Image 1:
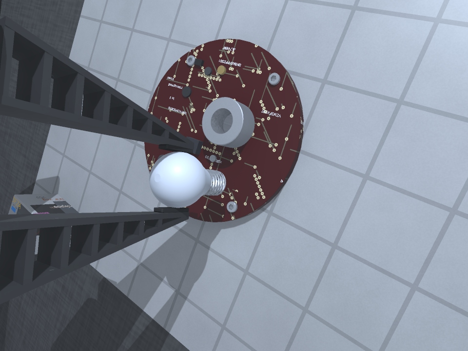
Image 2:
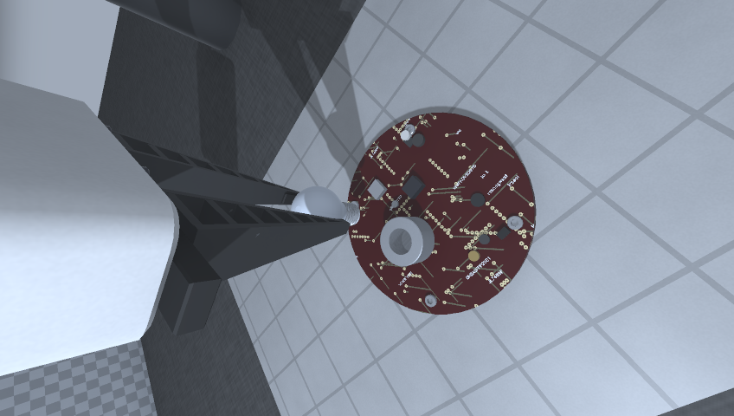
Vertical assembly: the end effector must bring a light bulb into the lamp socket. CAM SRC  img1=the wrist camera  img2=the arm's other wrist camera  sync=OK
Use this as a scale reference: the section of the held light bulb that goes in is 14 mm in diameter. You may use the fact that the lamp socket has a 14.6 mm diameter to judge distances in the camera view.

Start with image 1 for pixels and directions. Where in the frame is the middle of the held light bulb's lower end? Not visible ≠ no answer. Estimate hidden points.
[216, 183]

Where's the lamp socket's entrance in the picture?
[221, 121]

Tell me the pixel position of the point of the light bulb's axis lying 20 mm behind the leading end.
[192, 180]

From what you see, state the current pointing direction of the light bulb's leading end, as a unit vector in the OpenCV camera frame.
[0.55, 0.07, 0.83]

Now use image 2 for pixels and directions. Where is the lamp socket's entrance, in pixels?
[400, 241]

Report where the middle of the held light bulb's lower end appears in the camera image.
[351, 214]

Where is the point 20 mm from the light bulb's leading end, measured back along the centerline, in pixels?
[329, 212]

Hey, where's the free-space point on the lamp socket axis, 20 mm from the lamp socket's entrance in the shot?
[379, 244]

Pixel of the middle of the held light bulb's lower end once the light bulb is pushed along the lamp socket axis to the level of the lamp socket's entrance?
[355, 214]

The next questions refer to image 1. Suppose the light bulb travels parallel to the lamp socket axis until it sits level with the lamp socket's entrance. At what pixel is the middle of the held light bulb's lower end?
[220, 183]

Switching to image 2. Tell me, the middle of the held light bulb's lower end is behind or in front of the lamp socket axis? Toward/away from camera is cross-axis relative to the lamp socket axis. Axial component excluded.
Behind

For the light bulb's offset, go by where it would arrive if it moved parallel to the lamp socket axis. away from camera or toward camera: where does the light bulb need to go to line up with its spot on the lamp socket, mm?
toward camera, 30.5 mm

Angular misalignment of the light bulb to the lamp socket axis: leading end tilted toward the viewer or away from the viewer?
Away

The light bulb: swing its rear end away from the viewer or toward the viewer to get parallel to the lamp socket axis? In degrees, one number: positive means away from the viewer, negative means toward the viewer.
+4.5

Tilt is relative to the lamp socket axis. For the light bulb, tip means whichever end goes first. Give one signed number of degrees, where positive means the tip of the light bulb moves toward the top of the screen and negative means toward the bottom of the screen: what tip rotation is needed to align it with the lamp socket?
2.8
